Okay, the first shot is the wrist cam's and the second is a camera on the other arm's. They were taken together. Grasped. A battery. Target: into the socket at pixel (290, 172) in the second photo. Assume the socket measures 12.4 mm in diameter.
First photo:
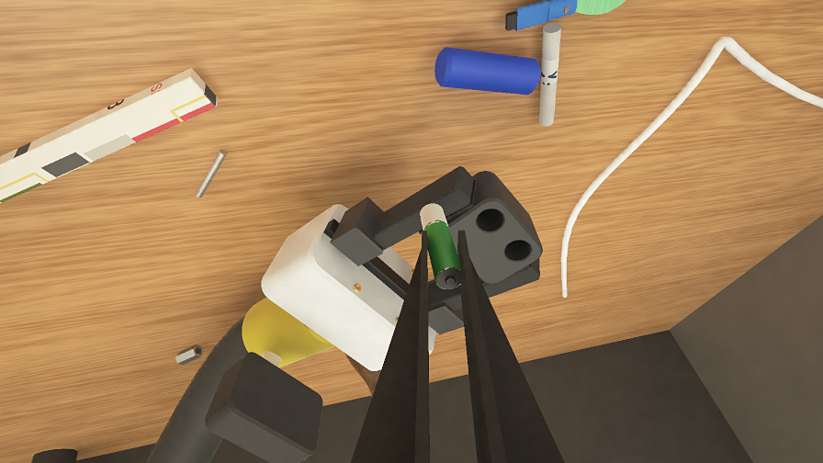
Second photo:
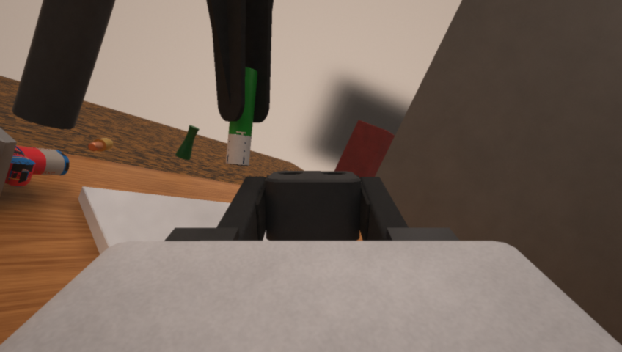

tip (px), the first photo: [431, 213]
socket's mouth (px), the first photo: [490, 221]
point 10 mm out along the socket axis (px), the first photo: [493, 233]
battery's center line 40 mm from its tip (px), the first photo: [447, 272]
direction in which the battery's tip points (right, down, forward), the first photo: [-0.11, -0.57, 0.82]
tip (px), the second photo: [237, 164]
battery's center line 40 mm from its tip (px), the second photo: [245, 78]
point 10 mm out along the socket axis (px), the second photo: [290, 153]
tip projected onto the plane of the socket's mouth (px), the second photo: [237, 176]
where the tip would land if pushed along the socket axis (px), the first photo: [431, 206]
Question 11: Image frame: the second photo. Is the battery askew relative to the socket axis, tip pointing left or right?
left
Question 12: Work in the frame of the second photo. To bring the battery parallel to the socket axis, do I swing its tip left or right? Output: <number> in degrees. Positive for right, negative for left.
6
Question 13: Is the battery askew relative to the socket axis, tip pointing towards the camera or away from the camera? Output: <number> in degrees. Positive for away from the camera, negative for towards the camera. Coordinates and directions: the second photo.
-4
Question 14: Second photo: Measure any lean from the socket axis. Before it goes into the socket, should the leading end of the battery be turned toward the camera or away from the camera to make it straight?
away
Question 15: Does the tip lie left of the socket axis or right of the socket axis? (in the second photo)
left
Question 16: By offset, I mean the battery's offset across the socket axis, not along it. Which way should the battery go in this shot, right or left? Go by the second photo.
It should go right.
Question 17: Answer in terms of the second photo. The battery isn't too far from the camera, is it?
No, it isn't.
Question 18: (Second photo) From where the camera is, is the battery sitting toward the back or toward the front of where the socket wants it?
front
